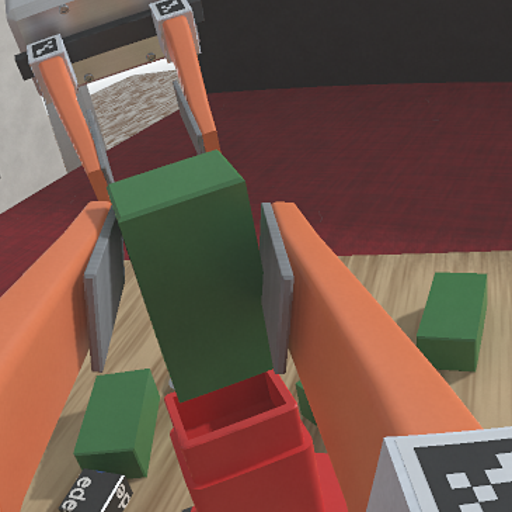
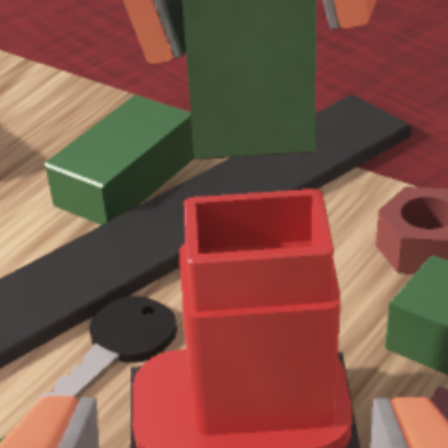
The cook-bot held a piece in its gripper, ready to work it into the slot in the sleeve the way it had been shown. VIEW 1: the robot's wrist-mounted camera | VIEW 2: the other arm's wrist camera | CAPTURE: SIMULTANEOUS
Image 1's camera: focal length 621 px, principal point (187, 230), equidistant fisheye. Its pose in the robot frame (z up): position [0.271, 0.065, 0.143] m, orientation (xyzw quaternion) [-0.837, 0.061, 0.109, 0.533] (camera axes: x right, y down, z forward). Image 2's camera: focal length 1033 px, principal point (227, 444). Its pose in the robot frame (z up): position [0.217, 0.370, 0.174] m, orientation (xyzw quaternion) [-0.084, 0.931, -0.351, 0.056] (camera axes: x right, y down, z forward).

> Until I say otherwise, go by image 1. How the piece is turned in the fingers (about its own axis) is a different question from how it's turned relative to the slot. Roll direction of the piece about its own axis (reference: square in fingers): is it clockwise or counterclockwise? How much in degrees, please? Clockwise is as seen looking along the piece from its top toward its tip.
16° counterclockwise

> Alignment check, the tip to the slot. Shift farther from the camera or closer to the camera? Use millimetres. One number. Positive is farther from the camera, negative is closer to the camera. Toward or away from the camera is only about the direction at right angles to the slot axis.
6

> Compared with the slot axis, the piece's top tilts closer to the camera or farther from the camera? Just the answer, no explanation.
closer

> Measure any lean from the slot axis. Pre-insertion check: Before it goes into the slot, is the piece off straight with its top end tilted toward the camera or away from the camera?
Its top end is tilted 6° toward the camera.

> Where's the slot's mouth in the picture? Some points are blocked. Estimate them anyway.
(227, 400)

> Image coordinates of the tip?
(220, 364)

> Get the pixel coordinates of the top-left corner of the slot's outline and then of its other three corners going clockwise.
(172, 397), (262, 364), (286, 403), (188, 440)

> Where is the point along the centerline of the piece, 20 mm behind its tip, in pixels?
(203, 298)

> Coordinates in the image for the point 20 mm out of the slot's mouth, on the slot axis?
(210, 340)

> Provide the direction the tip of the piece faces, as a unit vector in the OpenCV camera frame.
[0.22, 0.84, 0.50]

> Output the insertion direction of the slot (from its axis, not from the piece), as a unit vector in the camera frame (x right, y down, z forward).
[0.25, 0.88, 0.41]

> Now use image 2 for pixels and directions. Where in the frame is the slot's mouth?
(256, 223)

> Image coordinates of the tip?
(252, 139)

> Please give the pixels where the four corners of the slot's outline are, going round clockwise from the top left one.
(195, 202), (312, 194), (321, 245), (198, 254)

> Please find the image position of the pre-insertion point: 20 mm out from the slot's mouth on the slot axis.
(254, 142)

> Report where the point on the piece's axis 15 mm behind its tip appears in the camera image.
(249, 68)

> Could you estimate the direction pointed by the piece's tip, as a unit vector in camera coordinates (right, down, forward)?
[0.05, 0.74, 0.67]

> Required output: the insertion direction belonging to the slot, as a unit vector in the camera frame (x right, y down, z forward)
[0.04, 0.66, 0.75]

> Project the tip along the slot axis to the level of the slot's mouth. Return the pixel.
(254, 206)

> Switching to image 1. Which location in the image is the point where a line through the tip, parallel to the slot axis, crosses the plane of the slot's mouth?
(235, 415)

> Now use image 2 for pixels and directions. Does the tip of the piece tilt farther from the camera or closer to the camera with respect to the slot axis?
closer

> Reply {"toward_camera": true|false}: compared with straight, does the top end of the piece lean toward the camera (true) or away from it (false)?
{"toward_camera": false}
